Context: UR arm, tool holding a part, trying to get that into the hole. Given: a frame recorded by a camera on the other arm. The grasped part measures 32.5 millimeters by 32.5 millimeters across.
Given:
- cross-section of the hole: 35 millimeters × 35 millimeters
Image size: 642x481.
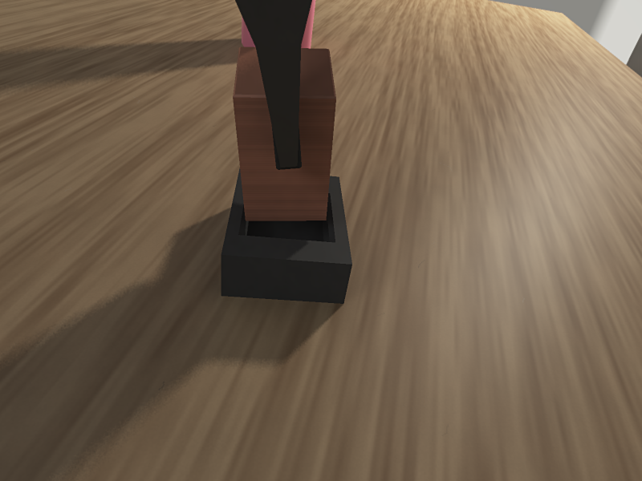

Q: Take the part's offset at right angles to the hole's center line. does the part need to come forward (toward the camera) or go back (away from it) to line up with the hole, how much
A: forward, 2.8 mm
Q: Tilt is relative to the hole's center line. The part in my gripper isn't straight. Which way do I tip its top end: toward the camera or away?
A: Away from the camera.
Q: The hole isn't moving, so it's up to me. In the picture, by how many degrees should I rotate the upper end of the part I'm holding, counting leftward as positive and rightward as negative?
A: -4.3°
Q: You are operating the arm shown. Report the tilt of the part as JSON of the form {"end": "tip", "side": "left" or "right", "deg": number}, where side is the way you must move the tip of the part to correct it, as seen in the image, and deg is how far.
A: {"end": "tip", "side": "left", "deg": 4.3}
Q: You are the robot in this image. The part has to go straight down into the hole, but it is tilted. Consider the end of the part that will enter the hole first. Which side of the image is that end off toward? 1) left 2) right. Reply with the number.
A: 2
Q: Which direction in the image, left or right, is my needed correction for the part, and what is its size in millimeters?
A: Right, 1.8 mm
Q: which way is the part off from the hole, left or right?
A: left
